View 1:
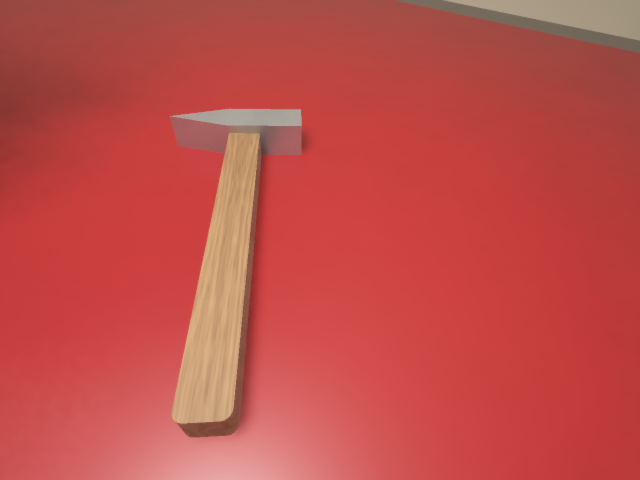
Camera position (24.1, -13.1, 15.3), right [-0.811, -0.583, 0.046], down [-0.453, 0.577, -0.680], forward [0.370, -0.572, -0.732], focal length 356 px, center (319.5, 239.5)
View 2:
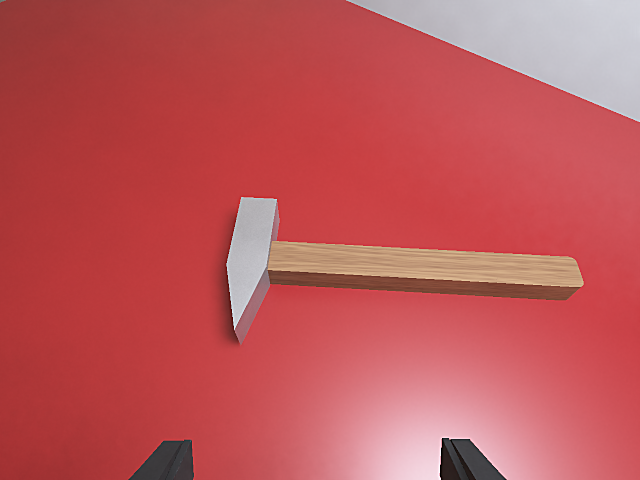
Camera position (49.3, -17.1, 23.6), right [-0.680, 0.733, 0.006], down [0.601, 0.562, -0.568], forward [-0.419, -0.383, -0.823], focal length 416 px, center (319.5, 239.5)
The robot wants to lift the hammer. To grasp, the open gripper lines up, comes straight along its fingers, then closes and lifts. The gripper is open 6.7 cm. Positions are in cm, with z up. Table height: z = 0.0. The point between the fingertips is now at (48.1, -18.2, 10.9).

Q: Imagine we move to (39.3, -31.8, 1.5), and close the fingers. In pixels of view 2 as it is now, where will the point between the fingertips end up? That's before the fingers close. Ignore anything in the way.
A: (258, 214)

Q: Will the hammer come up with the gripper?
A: Yes
